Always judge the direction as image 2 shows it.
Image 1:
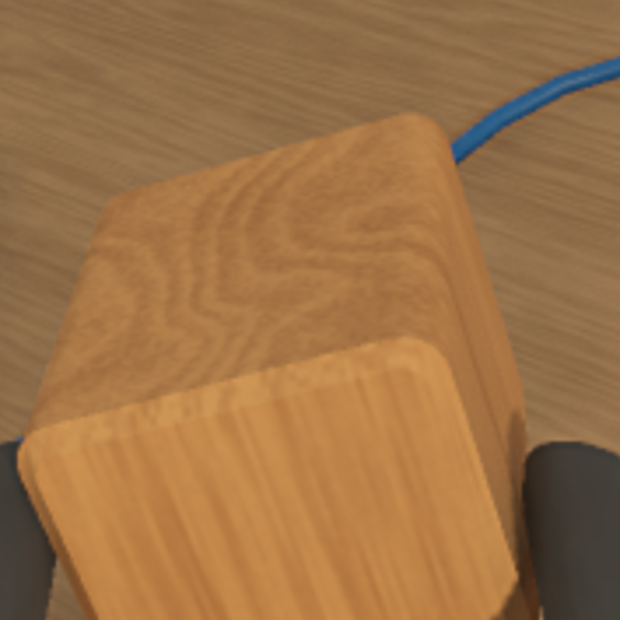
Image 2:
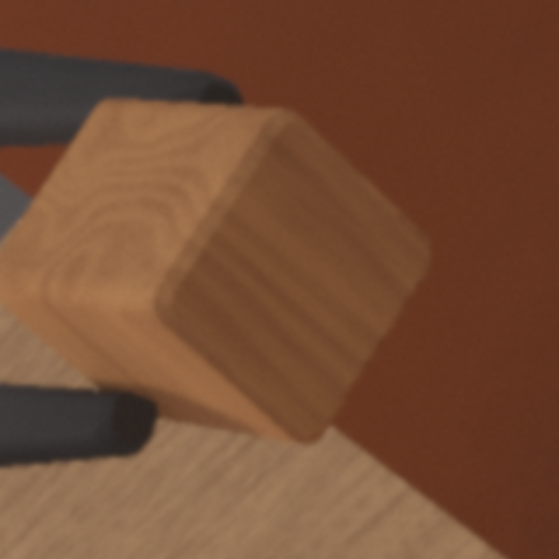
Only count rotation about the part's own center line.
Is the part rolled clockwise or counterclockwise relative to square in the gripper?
clockwise

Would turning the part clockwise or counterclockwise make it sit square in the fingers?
counterclockwise
